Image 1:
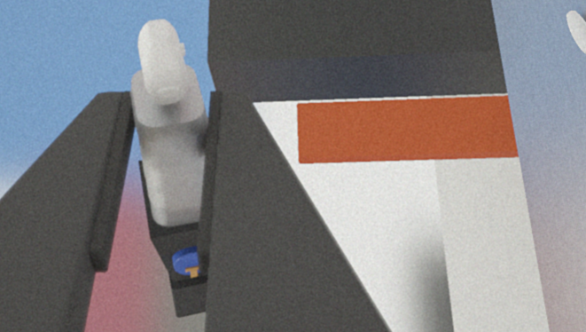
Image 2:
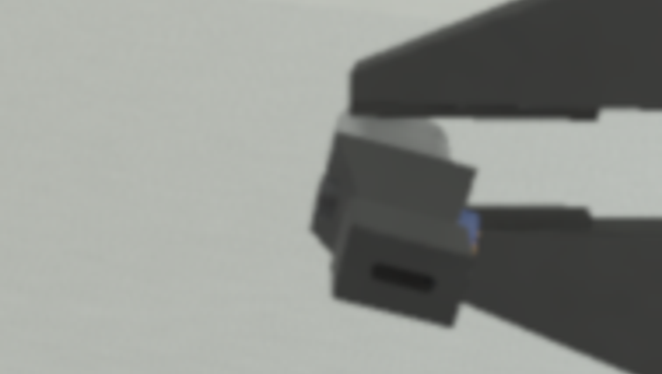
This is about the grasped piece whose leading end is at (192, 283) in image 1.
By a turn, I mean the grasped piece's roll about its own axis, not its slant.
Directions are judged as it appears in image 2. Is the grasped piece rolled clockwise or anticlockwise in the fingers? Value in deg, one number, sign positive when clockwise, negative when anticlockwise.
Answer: 14
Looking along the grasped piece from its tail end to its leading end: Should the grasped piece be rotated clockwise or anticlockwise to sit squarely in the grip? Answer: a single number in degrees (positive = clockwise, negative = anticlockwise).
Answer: 14
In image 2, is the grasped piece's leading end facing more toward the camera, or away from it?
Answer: toward
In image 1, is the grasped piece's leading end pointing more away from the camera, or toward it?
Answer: away
